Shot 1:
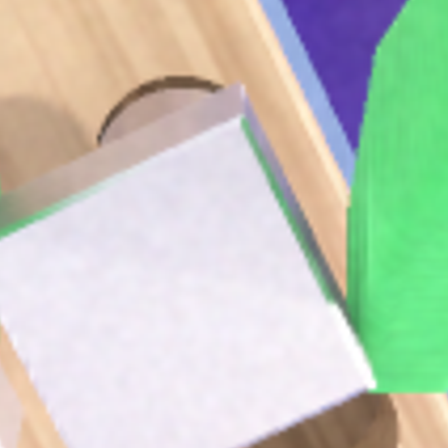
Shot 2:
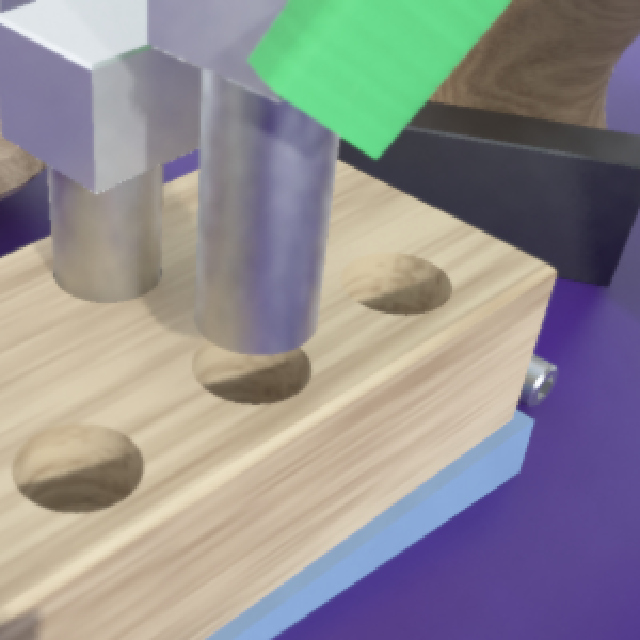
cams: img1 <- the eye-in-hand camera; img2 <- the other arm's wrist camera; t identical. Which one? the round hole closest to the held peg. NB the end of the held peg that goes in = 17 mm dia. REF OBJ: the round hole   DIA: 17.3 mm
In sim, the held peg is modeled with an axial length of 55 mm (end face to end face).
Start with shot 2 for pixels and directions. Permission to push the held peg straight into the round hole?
Yes. It's lined up and straight, so push it straight in.
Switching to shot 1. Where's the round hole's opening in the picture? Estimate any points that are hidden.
(180, 161)
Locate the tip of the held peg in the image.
(182, 175)
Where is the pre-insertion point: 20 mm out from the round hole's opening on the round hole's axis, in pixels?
(185, 199)
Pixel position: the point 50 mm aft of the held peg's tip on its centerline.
(172, 302)
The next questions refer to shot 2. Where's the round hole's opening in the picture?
(251, 366)
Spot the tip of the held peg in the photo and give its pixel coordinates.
(255, 319)
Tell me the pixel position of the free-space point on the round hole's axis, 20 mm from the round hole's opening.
(262, 244)
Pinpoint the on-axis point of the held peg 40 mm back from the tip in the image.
(277, 24)
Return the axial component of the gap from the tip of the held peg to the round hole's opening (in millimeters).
8.1 mm
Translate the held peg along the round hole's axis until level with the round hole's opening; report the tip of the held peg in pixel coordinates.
(251, 366)
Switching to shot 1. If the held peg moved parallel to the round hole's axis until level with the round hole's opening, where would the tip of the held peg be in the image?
(180, 161)
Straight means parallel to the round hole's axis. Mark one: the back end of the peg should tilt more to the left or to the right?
right
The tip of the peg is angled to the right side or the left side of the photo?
It is angled to the right side.
